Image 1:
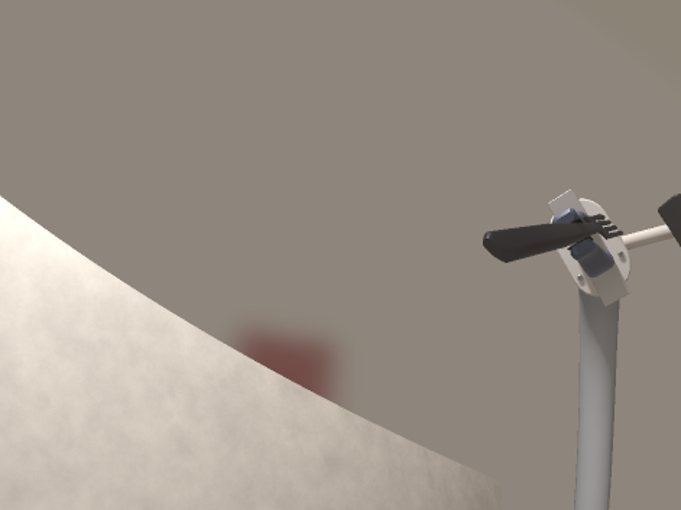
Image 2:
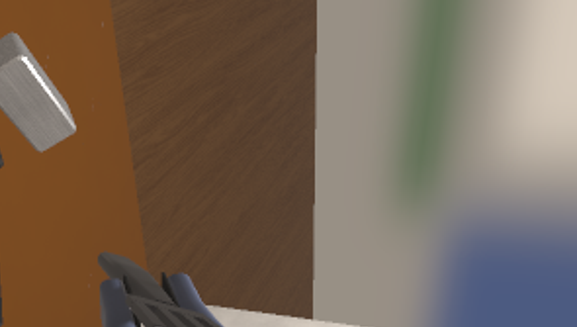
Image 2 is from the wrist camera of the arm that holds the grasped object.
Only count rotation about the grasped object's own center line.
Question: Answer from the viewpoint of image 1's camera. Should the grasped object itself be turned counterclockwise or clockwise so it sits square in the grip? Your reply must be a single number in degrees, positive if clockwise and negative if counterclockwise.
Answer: 19
